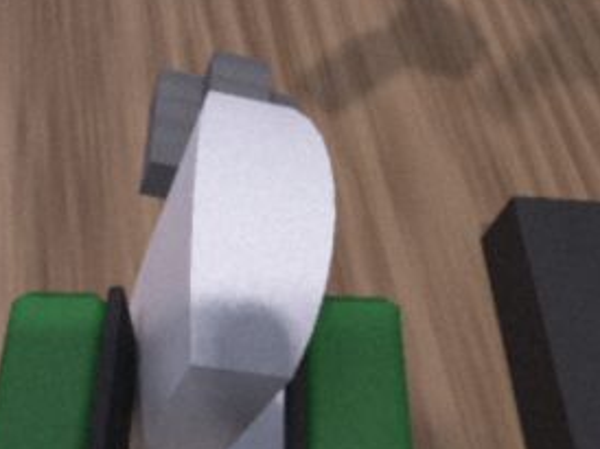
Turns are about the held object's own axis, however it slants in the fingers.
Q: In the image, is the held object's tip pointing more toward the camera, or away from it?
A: Away
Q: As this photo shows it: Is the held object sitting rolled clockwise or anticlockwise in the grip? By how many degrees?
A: Clockwise, 16.7°
